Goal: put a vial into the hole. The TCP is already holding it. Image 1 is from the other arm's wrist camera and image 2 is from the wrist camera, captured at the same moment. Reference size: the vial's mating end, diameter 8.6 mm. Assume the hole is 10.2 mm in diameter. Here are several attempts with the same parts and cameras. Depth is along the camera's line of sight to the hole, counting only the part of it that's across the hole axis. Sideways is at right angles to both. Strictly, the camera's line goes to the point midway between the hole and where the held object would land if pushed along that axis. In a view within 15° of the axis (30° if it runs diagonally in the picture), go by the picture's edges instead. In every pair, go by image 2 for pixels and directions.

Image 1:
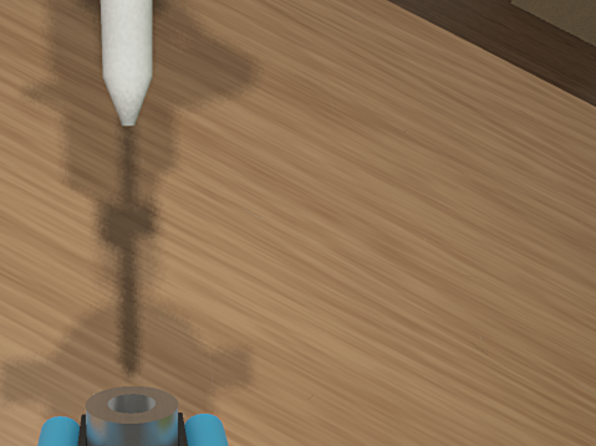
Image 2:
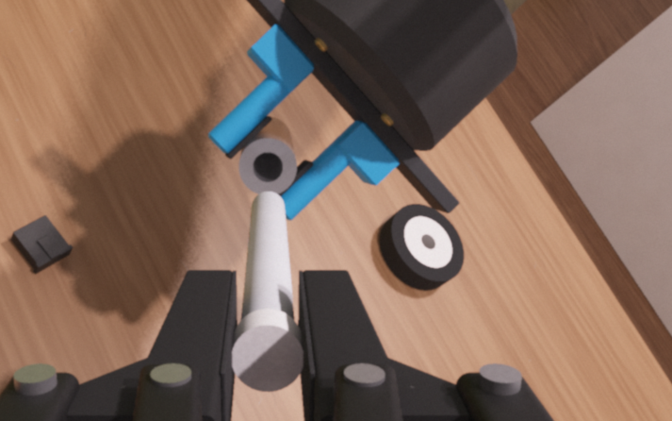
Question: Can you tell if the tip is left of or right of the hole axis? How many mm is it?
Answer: 0 mm
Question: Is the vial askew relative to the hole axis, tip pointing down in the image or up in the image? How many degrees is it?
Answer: 0°
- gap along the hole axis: 54 mm

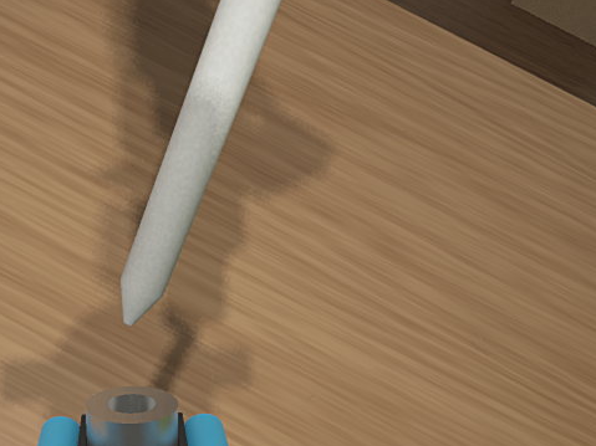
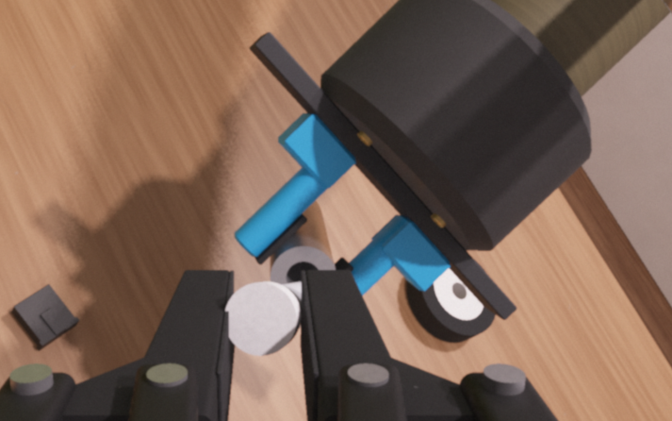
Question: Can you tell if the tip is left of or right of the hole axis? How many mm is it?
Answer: right, 3 mm
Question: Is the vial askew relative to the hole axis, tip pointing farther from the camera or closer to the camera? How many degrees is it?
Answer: farther, 21°
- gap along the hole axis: 19 mm

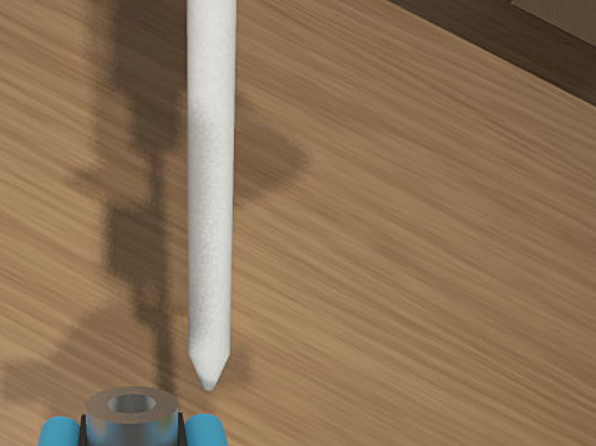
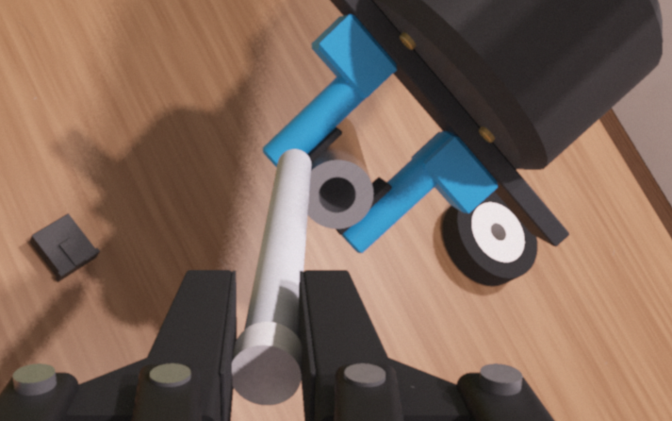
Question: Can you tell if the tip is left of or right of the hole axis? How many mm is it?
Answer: left, 10 mm
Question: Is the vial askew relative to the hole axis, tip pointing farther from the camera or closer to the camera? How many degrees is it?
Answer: closer, 3°
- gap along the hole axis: 3 mm

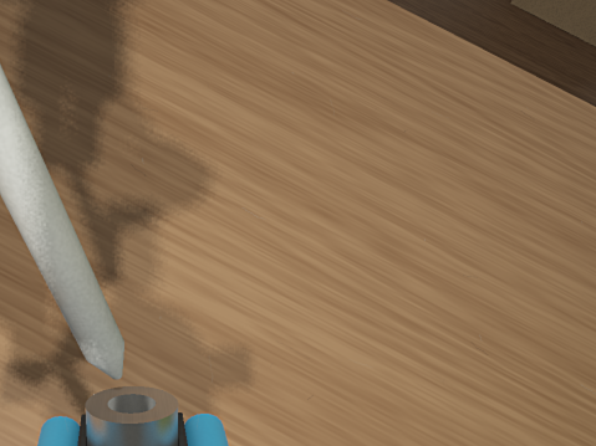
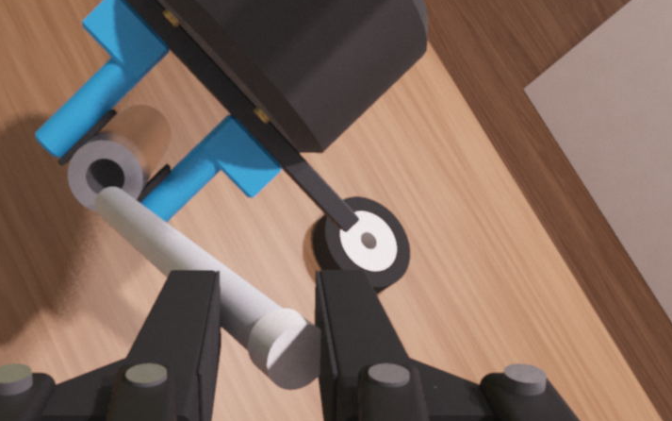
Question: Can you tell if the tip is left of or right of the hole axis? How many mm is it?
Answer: 0 mm
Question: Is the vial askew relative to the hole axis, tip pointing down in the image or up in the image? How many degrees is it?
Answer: 0°
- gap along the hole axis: 5 mm

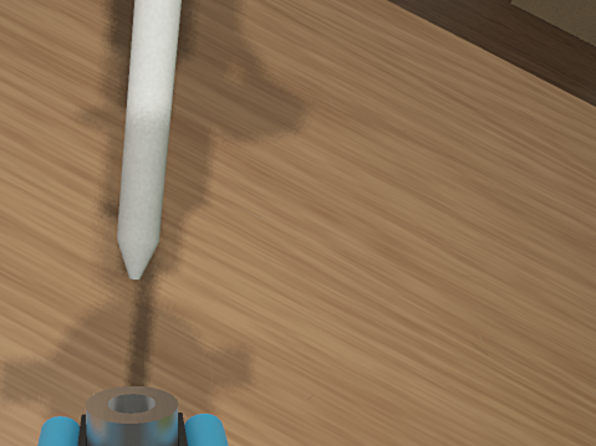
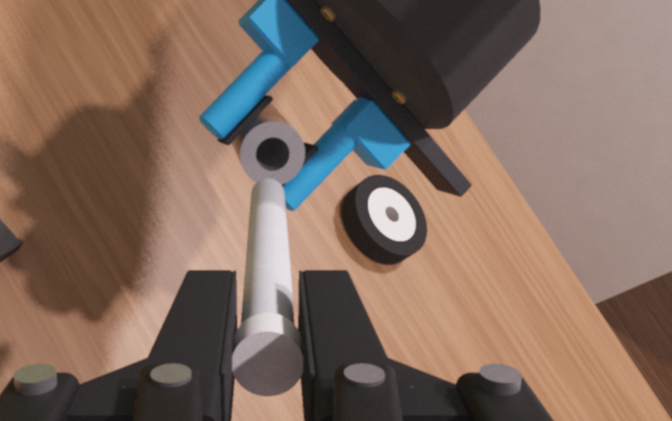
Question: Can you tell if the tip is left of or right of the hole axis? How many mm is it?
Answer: left, 6 mm
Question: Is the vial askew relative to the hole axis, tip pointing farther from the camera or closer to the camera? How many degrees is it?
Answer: farther, 5°
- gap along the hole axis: 25 mm

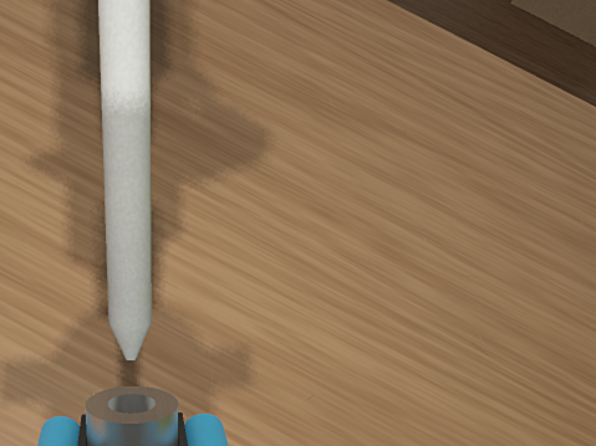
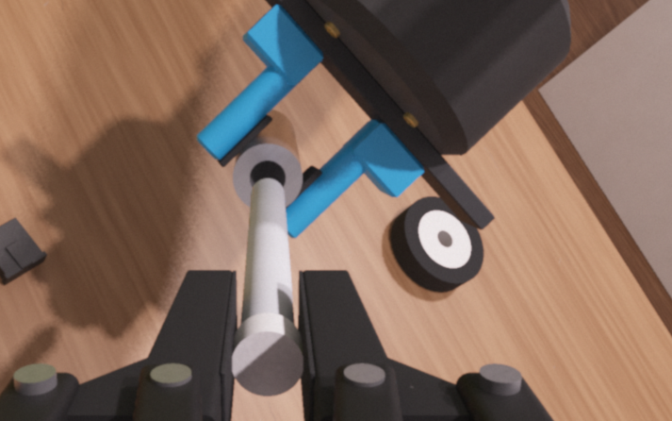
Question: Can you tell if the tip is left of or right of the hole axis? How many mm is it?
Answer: 0 mm
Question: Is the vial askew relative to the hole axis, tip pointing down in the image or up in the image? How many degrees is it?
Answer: 0°
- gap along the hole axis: 10 mm
